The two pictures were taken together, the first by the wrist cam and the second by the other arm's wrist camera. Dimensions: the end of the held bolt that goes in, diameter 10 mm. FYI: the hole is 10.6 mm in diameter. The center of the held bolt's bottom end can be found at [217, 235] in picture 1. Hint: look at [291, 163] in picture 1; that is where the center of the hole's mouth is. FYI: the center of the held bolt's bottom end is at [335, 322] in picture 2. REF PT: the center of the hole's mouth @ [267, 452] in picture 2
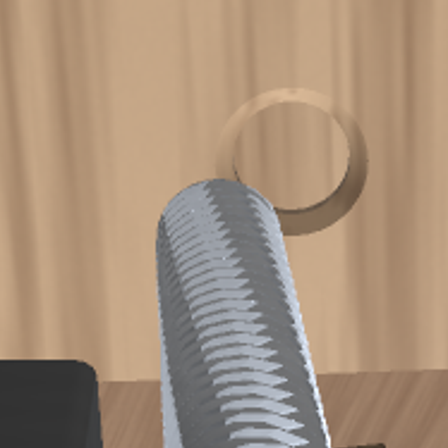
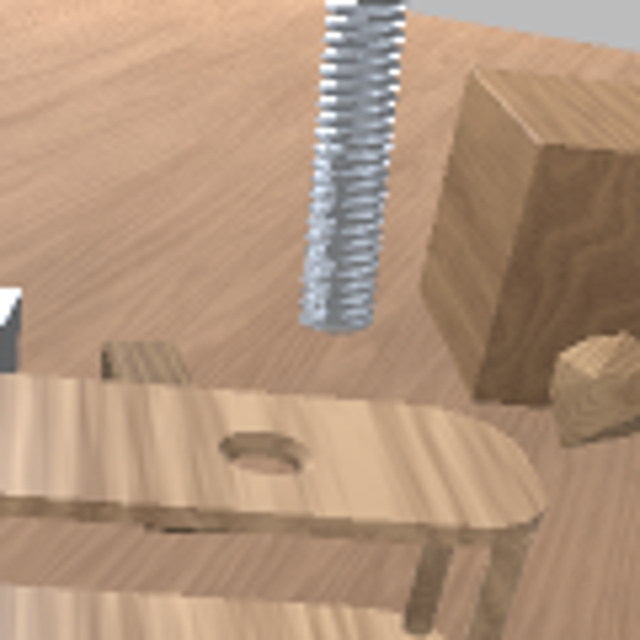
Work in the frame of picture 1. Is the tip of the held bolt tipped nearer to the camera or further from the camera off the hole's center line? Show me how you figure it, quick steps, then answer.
Tip at [217, 235]
30 mm back along its center line: [242, 412]
If it were straight, that would be at [201, 384]
The difference has a component of 26.9 px further from the camera
At about 14.68 px/mm, that's 26.9 / 14.68 = 1.8 mm
Its back end leans asin(1.8 / 30) = 3° that way, so its tip points nearer to the camera
Answer: nearer
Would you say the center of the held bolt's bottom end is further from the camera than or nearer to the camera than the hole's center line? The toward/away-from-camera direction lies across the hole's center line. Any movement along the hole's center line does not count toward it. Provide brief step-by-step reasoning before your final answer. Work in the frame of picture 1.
Picture 1: tip at [217, 235], hole at [291, 163]
Picture 2: tip at [335, 322], hole at [267, 452]
Let g be the gap along the axis, d the offset away from picture 1's camera, and s the offset to the right in picture 1
s ≈ -5.9 mm
In picture 1 it looks 5.5 mm out along the axis: 0.27 g + 0.96 d + 0.07 s = 5.5
In picture 2 it looks 18.1 mm out along the axis: 0.91 g + 0.42 d - 0.05 s = 18.1
Solving: g = 19.2 mm, d = 0.8 mm
Answer: further
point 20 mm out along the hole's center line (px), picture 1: [293, 231]
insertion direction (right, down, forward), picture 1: [0.00, -0.38, 0.93]
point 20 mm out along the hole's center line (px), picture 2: [291, 314]
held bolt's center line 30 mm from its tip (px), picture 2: [360, 75]
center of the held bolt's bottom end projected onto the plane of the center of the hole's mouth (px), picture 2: [308, 455]
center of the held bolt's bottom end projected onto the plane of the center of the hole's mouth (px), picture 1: [225, 168]
